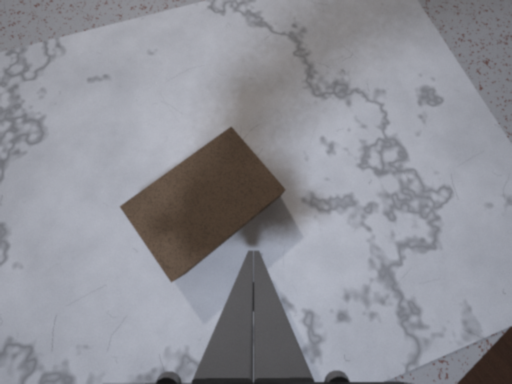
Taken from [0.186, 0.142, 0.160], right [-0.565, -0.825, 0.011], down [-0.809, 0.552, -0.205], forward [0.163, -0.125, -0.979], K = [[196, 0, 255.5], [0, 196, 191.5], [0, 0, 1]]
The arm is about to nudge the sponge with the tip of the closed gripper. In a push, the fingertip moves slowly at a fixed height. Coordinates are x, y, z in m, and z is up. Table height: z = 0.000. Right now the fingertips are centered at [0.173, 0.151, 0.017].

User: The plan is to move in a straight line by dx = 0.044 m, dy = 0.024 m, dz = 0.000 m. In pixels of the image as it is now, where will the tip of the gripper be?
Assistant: [191, 223]

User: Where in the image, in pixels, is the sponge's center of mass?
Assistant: [208, 201]

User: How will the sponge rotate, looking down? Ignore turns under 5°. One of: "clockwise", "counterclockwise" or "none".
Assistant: clockwise

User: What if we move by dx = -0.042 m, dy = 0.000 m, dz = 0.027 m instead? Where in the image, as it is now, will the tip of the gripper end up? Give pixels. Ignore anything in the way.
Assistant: [298, 330]

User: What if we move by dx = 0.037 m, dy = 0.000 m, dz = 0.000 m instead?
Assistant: [225, 212]
